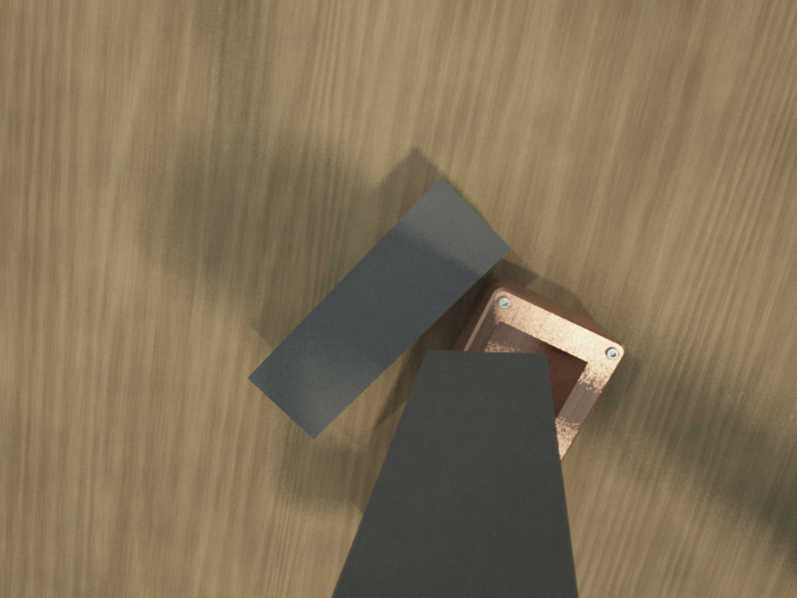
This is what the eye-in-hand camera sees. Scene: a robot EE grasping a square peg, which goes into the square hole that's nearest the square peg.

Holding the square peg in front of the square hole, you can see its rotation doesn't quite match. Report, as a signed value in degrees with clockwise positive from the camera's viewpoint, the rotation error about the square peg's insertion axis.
-27.0 degrees
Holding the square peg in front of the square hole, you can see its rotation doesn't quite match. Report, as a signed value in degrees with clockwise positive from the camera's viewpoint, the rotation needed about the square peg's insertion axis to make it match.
+27.0 degrees
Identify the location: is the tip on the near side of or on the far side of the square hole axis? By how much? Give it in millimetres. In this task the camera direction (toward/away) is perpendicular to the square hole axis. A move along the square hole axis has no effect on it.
11 mm to the near side
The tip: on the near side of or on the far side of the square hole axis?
near side
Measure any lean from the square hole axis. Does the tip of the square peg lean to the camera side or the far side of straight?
It leans to the camera side, by 4.4°.
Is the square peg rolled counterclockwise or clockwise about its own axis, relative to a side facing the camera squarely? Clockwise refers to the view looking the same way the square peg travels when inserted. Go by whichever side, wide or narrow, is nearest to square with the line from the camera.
counterclockwise
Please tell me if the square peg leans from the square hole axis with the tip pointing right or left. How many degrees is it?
9.5° right
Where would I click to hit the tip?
[485, 404]
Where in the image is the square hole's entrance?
[521, 383]
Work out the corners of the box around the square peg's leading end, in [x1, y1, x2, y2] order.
[426, 349, 546, 457]
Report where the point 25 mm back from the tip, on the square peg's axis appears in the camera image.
[481, 445]
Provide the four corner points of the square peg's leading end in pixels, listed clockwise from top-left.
[426, 349], [546, 353], [543, 457], [431, 449]
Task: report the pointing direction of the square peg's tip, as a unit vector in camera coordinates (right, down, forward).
[0.20, -0.31, 0.93]
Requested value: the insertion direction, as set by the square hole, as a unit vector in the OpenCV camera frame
[0.08, -0.20, 0.98]
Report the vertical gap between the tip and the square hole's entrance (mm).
38
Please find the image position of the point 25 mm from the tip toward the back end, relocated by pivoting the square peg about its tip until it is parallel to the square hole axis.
[492, 436]
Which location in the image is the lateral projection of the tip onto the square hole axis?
[537, 421]
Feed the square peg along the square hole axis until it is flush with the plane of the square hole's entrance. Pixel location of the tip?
[478, 368]
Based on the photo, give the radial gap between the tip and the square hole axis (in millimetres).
19
